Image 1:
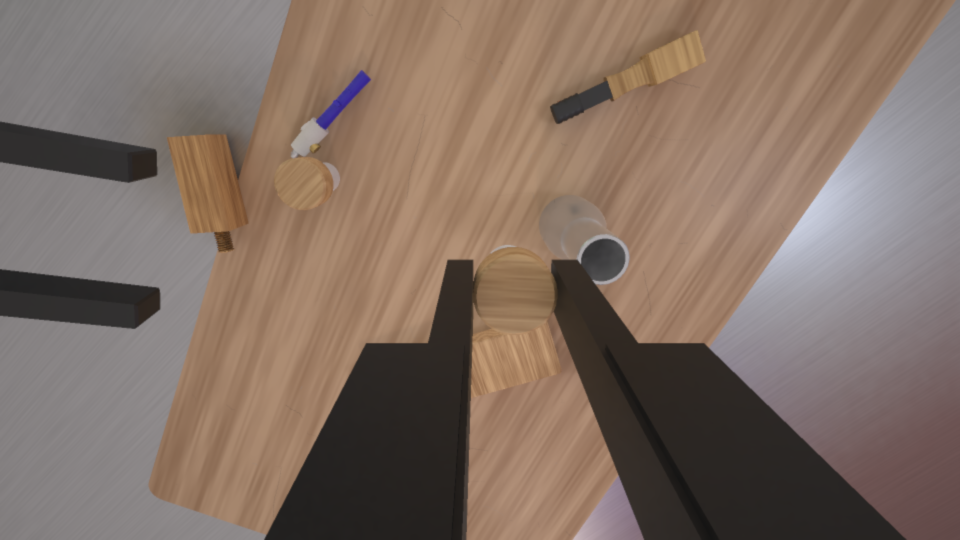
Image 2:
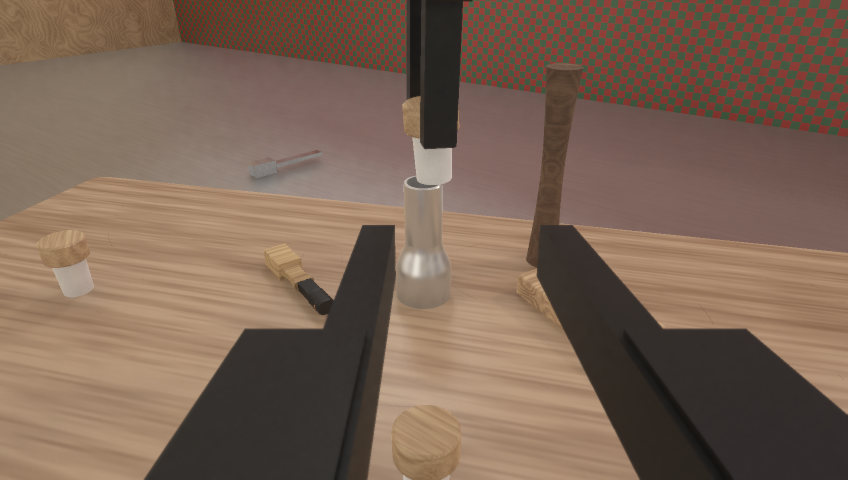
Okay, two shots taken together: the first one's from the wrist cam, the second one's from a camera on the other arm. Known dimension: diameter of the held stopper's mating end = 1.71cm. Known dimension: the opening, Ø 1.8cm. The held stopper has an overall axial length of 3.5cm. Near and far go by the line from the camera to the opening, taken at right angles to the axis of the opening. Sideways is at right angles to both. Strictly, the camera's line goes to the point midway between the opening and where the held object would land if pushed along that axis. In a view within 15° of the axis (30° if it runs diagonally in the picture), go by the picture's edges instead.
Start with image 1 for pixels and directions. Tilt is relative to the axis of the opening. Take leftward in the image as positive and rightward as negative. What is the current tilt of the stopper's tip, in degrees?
2°

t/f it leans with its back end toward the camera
true

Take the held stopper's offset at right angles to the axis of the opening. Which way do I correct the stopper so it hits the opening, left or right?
right

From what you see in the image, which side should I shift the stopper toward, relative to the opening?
The right

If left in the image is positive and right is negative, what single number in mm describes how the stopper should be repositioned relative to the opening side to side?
-31.9 mm

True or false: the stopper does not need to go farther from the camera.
False
